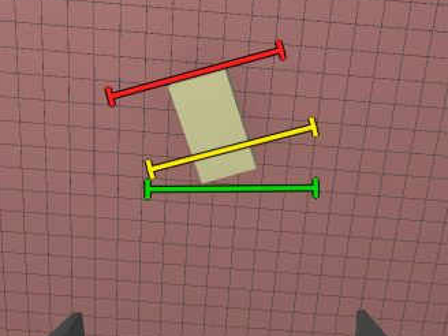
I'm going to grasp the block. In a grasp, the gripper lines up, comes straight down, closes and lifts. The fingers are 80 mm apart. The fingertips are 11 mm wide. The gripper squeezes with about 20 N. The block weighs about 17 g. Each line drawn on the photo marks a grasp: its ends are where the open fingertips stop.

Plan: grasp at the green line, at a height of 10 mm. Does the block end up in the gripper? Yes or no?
No
